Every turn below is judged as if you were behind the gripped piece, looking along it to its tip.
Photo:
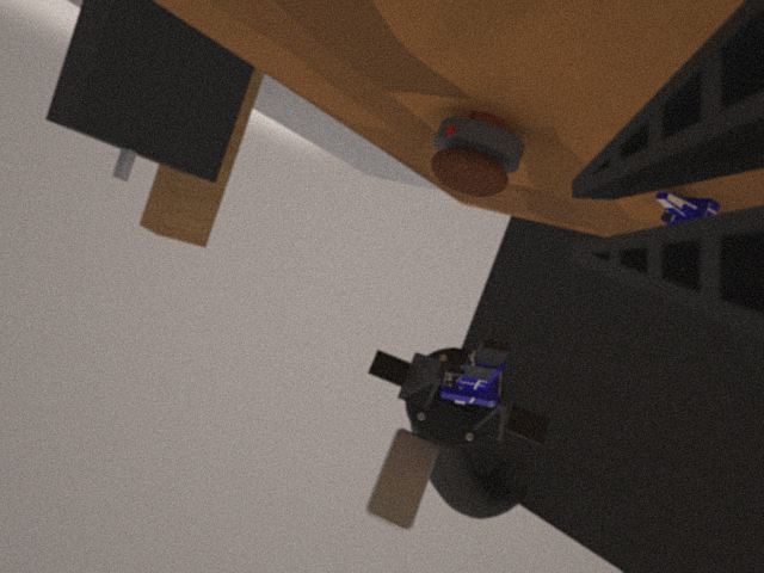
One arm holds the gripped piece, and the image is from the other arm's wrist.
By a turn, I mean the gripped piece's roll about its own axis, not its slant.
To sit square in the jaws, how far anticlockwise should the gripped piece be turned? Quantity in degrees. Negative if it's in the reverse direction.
+12

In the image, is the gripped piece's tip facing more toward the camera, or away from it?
Toward
